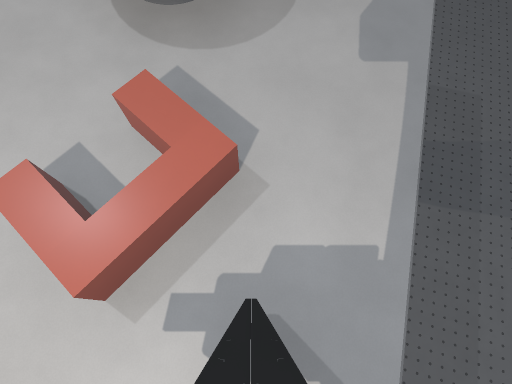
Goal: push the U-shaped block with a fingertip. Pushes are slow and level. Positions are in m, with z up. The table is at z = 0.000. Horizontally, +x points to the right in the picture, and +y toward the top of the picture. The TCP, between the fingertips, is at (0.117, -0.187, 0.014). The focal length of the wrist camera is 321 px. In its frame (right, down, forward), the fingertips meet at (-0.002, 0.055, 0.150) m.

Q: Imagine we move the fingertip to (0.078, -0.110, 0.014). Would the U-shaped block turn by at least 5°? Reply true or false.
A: true
